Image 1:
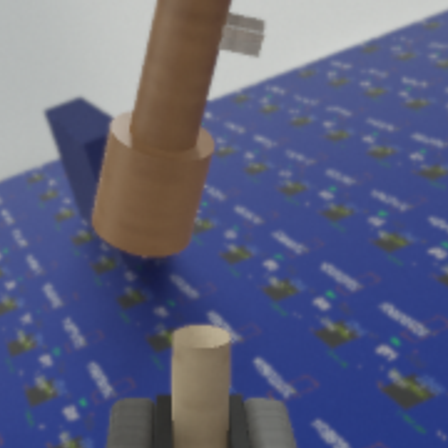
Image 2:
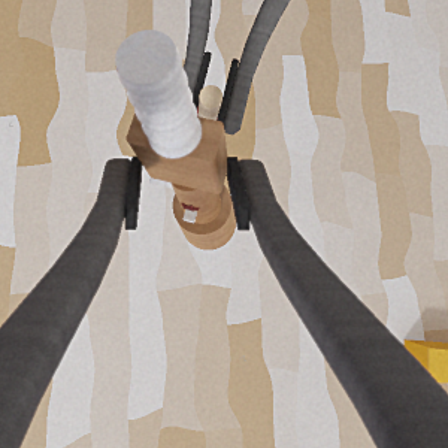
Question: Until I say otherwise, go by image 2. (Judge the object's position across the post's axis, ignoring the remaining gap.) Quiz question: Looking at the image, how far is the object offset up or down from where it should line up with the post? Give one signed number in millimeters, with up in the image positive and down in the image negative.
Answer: -33.6 mm
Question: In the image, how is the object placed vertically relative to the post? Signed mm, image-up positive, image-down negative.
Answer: -33.6 mm
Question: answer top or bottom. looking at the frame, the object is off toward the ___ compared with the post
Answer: bottom
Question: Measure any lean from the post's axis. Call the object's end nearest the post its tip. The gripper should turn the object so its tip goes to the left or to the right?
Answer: So the tip goes to the left.
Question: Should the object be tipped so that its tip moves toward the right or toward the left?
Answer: Its tip should move toward the left.
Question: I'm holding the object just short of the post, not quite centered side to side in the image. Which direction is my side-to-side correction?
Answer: Rightward.
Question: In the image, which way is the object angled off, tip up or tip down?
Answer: Tip down
